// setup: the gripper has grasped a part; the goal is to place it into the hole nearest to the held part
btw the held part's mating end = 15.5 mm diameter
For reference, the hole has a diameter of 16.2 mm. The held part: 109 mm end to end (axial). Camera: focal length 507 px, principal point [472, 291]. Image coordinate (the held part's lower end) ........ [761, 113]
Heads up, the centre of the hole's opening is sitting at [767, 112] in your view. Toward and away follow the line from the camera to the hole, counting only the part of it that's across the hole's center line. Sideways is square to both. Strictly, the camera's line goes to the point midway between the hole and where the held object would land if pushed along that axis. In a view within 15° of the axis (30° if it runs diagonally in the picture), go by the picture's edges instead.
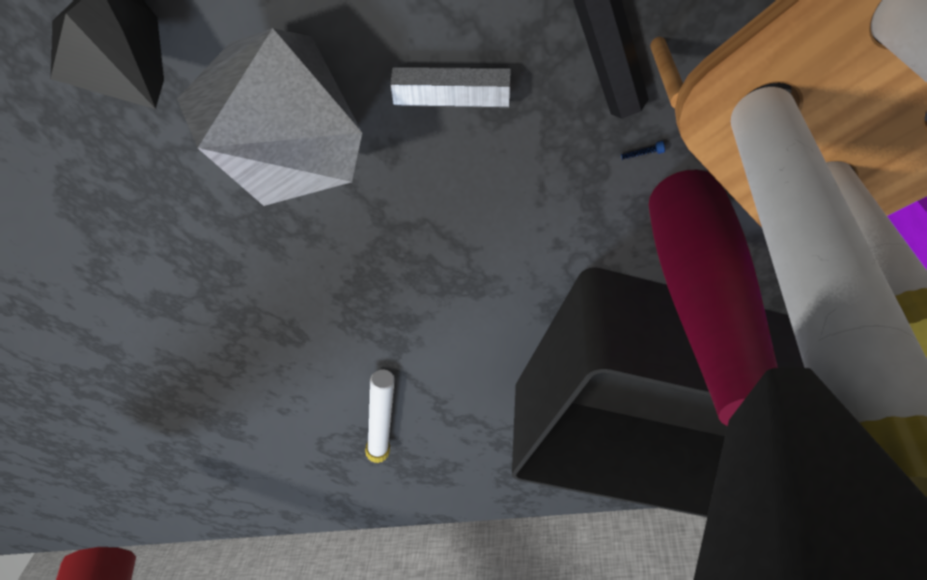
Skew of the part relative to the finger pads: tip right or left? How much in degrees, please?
Right, 11°

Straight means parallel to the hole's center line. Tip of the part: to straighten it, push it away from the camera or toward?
Toward

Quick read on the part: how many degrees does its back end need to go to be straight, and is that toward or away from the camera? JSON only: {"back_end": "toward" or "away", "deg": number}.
{"back_end": "away", "deg": 5}

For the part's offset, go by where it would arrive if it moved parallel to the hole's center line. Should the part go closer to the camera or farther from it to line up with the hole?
Farther

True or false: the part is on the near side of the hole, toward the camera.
True

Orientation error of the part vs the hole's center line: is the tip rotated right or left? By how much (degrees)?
Right, 4°

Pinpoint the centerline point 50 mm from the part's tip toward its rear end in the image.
[807, 226]

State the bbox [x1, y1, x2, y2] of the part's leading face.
[733, 88, 790, 136]

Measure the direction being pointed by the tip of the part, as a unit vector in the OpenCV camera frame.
[0.20, -0.71, 0.68]

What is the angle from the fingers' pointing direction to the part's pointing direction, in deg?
11°

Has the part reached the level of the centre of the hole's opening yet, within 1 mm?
Yes

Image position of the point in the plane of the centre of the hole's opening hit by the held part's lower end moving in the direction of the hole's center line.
[760, 111]

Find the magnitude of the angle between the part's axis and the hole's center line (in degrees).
6°
